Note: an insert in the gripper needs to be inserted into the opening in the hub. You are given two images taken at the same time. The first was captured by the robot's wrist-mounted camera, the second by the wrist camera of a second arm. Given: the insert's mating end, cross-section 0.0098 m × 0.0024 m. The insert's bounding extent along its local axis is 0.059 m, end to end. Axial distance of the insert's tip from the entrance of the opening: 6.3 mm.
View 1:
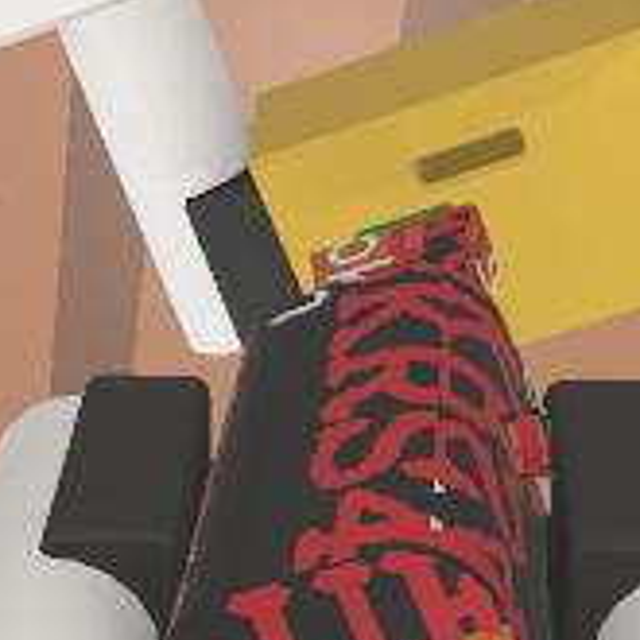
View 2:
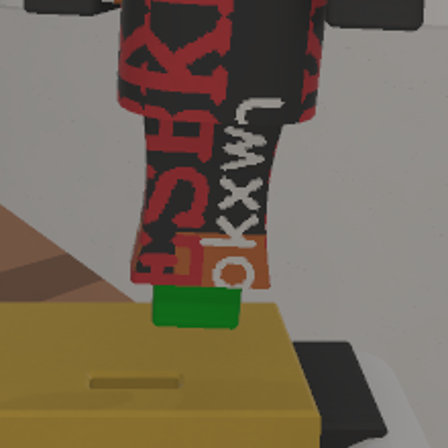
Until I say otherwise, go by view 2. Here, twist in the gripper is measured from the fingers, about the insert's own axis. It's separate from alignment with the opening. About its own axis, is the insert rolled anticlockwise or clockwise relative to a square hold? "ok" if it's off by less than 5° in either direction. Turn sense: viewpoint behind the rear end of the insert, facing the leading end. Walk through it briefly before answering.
Across its leading end, its midline runs from (153, 321) to (235, 324)
Square in the fingers, that would run from (155, 313) to (234, 332)
So it's rolled about 21° anticlockwise
Answer: anticlockwise
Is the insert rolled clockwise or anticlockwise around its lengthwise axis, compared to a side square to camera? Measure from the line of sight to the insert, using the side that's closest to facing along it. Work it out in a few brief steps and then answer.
Across its leading end, its midline runs from (153, 321) to (235, 324)
Square to the camera, that would run from (153, 318) to (236, 327)
So it's rolled about 8° anticlockwise
Answer: anticlockwise
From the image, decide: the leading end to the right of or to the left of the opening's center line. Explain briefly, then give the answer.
Leading end at (194, 322), opening at (134, 379)
Gap along the axis ≈ 6.3 mm
Pushed straight in, it lands at (193, 373)
Its miss has a component of 59.1 px to the right
Scale that way ≈ 8.81 px/mm
Offset = 59.1 / 8.81 = 6.7 mm
Answer: right
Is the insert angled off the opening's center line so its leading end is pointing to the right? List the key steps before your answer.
Leading end at (194, 322)
30 mm back along its center line: (214, 64)
If it were straight, that would be at (199, 61)
The difference has a component of 15.1 px to the right
At about 9.51 px/mm, that's 15.1 / 9.51 = 1.6 mm
Its rear end leans asin(1.6 / 30) = 3° that way, so its leading end points to the left
Answer: no
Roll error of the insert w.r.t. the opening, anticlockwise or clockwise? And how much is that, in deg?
1° anticlockwise
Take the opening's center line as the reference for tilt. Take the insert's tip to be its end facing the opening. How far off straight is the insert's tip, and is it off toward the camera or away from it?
3°, away from the camera
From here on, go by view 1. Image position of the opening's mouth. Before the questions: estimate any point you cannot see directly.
(470, 159)
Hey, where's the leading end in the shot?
(407, 227)
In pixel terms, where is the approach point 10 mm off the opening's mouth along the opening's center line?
(476, 211)
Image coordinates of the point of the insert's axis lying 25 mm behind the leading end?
(391, 381)
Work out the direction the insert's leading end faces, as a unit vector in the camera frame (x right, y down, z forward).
[0.09, -0.26, 0.96]
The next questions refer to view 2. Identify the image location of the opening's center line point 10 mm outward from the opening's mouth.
(134, 297)
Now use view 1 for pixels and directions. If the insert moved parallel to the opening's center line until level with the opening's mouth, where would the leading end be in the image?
(406, 194)
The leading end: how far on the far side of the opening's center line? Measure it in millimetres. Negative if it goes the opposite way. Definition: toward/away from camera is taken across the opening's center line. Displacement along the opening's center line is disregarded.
+3.2
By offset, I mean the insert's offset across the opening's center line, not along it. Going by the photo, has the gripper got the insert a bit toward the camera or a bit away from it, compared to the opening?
A bit away from the camera, 3.2 mm.
